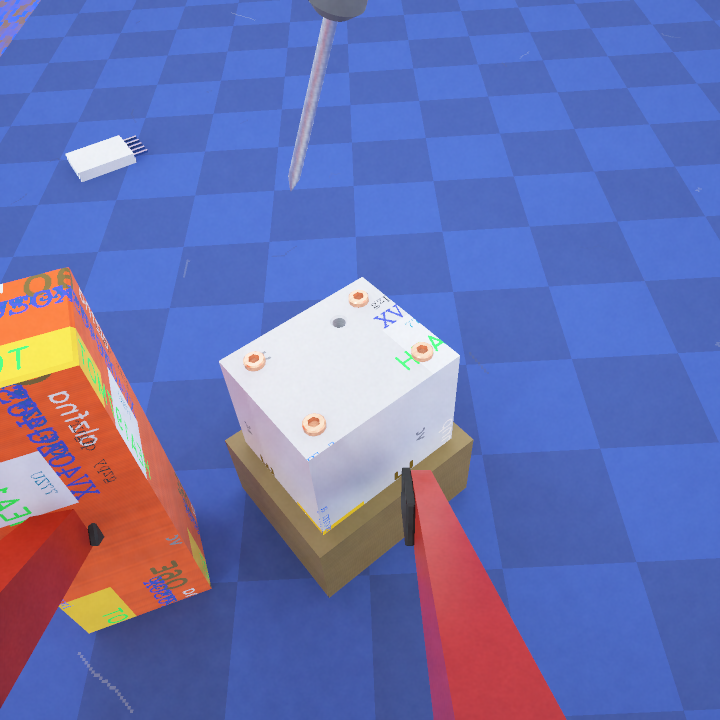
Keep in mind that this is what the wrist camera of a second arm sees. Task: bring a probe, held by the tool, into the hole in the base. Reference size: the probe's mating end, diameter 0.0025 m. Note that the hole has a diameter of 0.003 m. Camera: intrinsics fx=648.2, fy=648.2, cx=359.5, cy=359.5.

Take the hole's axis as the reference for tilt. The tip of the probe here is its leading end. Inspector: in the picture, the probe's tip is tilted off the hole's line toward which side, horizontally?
Left
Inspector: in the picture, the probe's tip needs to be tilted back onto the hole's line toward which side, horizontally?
Right
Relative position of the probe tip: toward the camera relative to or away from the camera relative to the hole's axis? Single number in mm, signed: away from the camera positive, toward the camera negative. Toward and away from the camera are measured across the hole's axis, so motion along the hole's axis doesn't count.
18.9
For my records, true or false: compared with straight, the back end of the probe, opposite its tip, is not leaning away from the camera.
True
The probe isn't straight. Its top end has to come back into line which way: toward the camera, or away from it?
away
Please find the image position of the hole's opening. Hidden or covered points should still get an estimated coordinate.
[338, 321]
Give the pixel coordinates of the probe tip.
[290, 190]
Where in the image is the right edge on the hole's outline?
[345, 320]
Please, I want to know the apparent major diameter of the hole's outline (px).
14 px
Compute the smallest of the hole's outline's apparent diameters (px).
10 px
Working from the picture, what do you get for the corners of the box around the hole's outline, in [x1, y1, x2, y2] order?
[332, 316, 345, 326]
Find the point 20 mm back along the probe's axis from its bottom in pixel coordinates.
[309, 110]
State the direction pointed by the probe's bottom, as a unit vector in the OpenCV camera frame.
[-0.26, 0.55, 0.80]
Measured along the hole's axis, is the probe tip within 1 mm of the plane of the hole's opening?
No
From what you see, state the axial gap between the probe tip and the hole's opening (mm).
21.6 mm
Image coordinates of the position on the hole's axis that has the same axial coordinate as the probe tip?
[330, 243]
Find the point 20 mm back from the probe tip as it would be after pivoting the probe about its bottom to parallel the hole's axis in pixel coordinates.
[277, 100]
